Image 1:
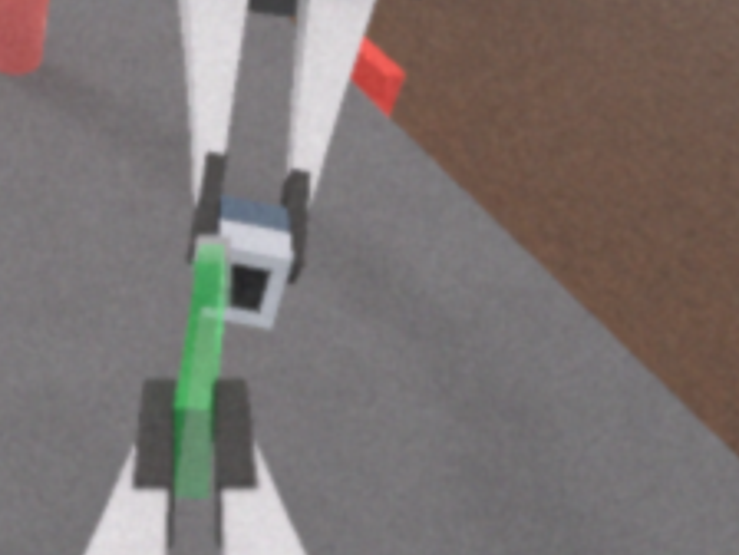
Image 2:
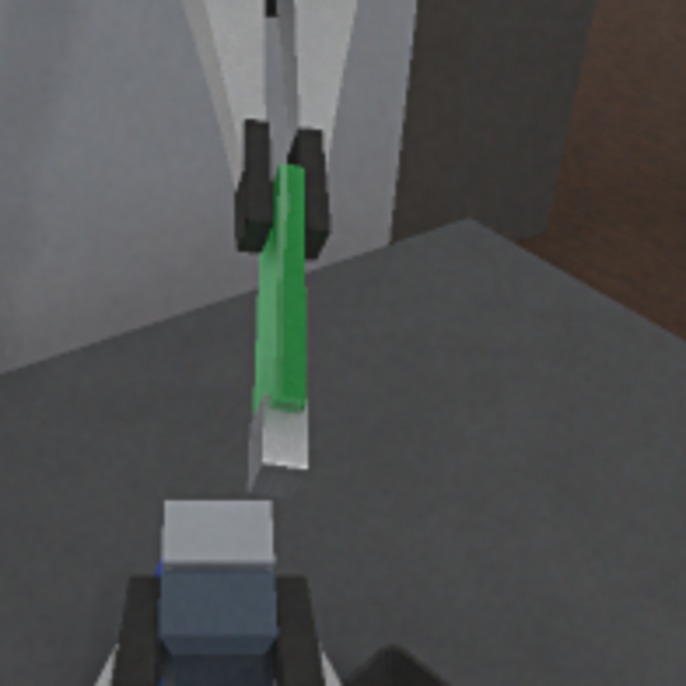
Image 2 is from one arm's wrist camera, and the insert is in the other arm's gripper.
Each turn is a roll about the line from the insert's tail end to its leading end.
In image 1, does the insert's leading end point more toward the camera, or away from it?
away
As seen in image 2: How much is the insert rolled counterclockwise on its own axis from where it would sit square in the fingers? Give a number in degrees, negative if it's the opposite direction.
0
